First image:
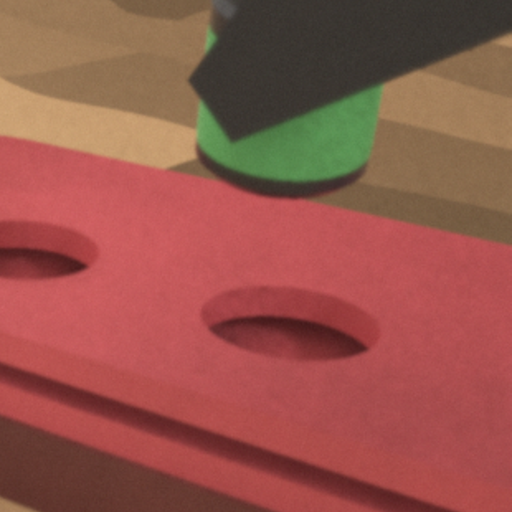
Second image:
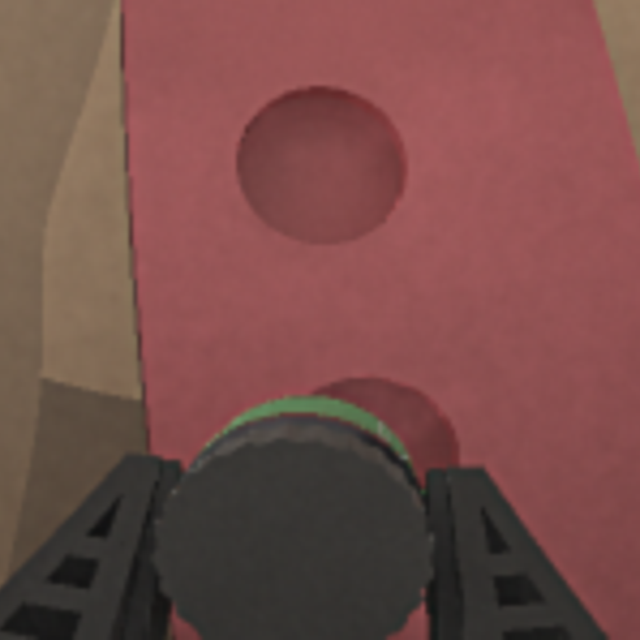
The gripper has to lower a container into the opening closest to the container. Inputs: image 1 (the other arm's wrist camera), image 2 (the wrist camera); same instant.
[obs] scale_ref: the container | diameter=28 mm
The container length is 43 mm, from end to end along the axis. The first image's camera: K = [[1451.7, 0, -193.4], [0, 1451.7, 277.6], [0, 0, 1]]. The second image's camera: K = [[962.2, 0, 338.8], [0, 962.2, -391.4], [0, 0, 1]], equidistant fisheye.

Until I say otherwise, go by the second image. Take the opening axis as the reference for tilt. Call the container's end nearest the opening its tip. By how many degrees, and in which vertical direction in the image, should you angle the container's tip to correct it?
5° down
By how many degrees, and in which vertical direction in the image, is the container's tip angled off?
5° up
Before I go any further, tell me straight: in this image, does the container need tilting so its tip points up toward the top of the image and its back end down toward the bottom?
No
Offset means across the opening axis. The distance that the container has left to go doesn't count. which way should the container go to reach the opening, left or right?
right
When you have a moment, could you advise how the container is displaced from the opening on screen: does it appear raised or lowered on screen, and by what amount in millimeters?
Lowered, 1.2 mm
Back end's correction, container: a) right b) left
a
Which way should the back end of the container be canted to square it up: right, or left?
It should be canted right.
